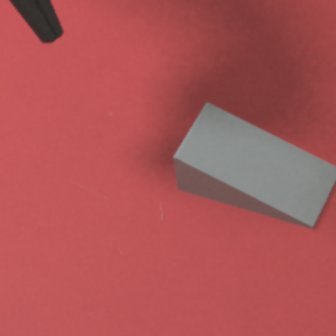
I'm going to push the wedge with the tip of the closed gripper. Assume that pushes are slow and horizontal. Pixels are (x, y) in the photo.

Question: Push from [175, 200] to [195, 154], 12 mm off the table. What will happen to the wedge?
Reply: It slides, and turns clockwise by about 30° (seen from above).
